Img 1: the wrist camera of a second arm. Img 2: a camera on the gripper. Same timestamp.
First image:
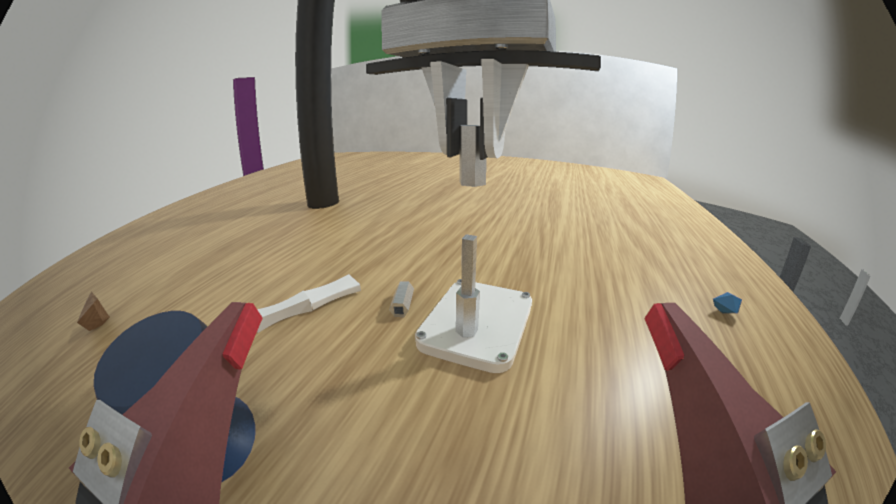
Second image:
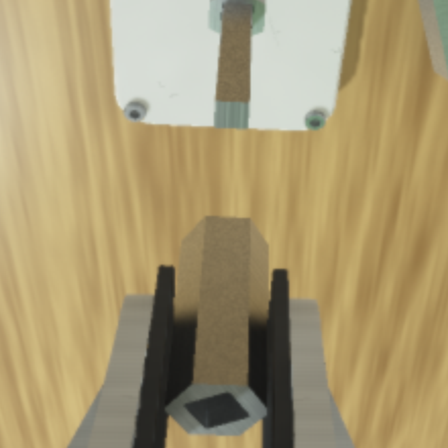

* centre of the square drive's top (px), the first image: [469, 237]
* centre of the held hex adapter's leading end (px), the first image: [472, 184]
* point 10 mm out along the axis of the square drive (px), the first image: [469, 218]
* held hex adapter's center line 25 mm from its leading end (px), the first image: [473, 133]
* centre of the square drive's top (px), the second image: [231, 115]
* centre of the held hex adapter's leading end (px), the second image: [225, 241]
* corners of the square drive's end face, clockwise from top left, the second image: [214, 101], [250, 102], [248, 129], [213, 127]
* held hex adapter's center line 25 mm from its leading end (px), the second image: [218, 385]
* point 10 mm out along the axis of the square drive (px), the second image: [229, 152]
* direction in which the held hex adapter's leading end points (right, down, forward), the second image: [-0.05, -0.60, 0.80]
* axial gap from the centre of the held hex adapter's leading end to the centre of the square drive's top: 27.1 mm
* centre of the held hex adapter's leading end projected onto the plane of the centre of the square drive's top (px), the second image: [231, 129]
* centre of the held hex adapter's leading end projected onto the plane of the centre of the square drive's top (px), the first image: [471, 235]
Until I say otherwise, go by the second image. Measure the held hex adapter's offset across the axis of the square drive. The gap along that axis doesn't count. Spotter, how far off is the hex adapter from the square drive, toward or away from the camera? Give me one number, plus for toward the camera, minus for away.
-3.3 mm
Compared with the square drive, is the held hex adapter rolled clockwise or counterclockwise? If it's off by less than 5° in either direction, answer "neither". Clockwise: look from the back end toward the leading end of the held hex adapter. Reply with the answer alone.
counterclockwise
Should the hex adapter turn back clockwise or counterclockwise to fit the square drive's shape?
clockwise
